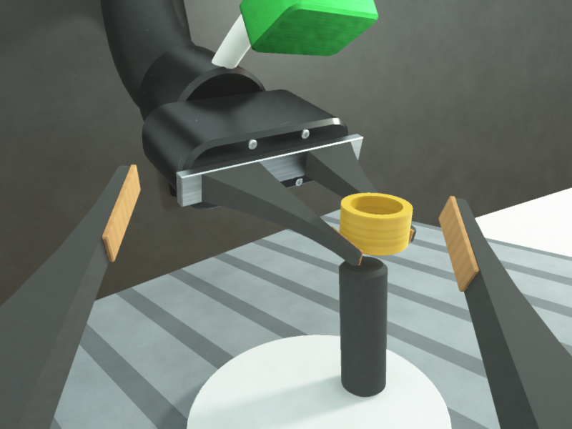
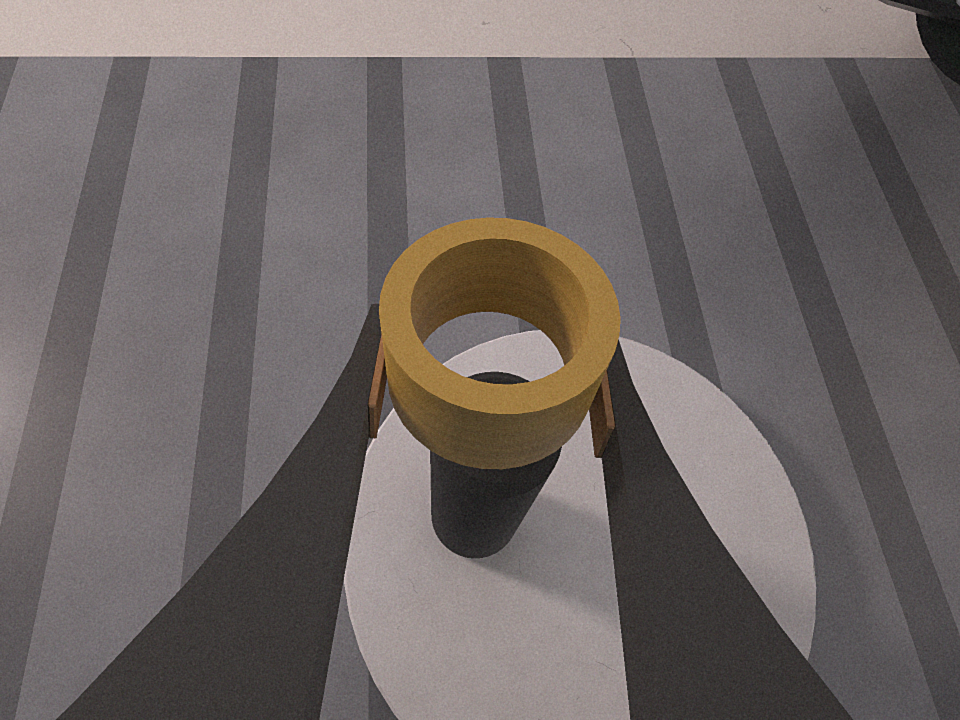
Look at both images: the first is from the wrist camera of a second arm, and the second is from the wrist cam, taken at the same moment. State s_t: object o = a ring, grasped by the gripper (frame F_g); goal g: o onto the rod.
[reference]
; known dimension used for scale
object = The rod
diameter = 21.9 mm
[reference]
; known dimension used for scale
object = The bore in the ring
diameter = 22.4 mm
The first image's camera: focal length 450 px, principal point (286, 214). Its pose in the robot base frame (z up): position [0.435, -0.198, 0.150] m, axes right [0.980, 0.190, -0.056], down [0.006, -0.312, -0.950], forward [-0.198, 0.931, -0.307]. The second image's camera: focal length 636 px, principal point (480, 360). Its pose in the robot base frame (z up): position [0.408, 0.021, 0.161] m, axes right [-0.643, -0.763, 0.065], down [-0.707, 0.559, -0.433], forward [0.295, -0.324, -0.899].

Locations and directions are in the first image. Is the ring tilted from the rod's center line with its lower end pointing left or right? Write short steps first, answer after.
Lower end at (373, 240)
10 mm back along its center line: (375, 219)
If it were straight, that would be at (373, 218)
The difference has a component of 1.9 px right
At about 2.36 px/mm, that's 1.9 / 2.36 = 0.8 mm
Its back end leans asin(0.8 / 10) = 5° that way, so its lower end points left
Answer: Left
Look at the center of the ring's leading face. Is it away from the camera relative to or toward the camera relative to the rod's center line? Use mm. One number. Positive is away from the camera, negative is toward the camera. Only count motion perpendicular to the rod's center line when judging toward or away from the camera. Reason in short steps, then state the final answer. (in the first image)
The first image: lower end at (373, 240), rod at (363, 263)
The second image: lower end at (490, 373), rod at (497, 428)
Let g be the gap along the axis, d the offset away from the first image's camera, and s the offset to the right in the first image
s ≈ 4.4 mm
In the first image it looks 10.6 mm out along the axis: 0.91 g + 0.41 d = 10.6
In the second image it looks 7.4 mm out along the axis: 0.35 g - 0.78 d + 0.52 s = 7.4
Solving: g = 12.1 mm, d = -1.1 mm
Answer: -1.1
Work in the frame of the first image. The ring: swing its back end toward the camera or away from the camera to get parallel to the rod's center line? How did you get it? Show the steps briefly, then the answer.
If it were straight, the ring would be seen about 69° from end-on
It's seen about 65° from end-on
Its back end leans 69 - 65 = 4° toward the camera, so its lower end points away from the camera
Answer: Away
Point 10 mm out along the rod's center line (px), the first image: (362, 243)
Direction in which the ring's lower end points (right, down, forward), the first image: [-0.01, 0.92, 0.38]
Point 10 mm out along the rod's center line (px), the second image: (503, 405)
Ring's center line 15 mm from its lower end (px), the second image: (499, 313)
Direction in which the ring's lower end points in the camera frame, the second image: [-0.06, 0.52, 0.85]
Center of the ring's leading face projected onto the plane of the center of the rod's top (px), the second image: (484, 404)
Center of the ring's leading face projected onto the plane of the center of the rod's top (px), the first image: (372, 265)
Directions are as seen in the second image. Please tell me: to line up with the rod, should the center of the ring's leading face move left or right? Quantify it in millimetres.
Right, 2.9 mm
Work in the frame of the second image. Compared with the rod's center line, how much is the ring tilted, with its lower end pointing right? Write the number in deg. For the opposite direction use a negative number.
1
